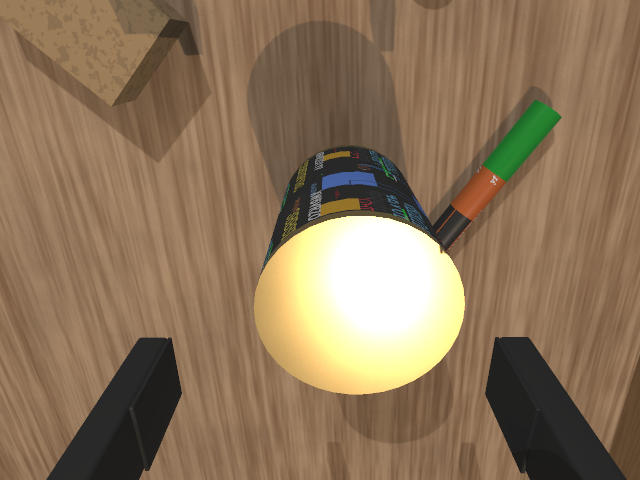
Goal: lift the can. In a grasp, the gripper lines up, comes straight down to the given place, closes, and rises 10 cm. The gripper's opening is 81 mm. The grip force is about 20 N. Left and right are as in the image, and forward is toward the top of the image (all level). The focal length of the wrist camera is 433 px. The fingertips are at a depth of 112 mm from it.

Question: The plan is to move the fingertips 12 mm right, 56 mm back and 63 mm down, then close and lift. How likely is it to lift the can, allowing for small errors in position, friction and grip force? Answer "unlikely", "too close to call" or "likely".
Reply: unlikely

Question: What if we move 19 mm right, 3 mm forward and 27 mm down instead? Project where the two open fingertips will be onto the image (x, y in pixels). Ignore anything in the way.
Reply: (263, 302) and (522, 301)

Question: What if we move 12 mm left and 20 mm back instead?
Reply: (144, 422) and (434, 423)

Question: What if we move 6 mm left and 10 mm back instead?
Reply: (161, 394) and (461, 395)

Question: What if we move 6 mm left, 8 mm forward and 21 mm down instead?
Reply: (175, 296) and (447, 295)

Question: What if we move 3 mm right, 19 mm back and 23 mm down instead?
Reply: (217, 365) and (465, 365)

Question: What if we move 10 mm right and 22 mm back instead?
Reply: (224, 427) and (515, 428)

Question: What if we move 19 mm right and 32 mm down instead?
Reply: (266, 301) and (515, 300)
